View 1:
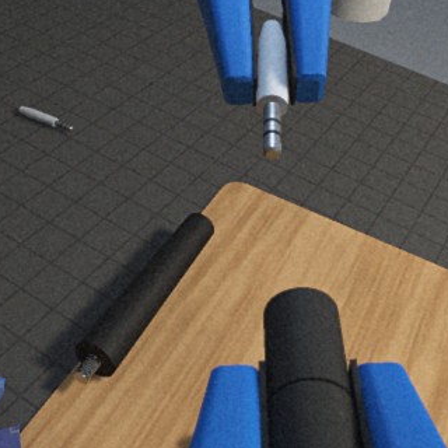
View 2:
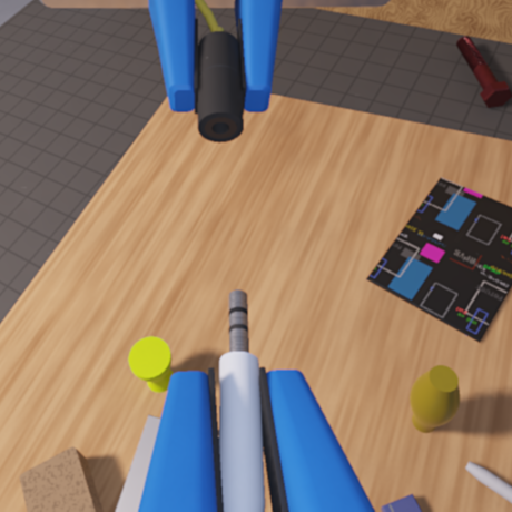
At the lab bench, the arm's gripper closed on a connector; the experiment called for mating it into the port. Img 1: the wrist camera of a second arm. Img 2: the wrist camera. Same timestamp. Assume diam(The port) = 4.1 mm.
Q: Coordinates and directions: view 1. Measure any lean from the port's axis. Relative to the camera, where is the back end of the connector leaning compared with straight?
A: Toward the camera

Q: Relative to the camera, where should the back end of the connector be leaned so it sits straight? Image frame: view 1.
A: Away from the camera

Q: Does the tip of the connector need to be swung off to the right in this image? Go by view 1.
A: Yes.

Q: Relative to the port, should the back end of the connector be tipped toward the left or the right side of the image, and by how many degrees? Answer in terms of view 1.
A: Toward the left side, 2.9 degrees

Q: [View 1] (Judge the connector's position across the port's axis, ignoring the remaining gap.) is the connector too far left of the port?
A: yes

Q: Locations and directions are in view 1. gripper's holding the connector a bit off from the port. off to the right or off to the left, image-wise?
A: to the left
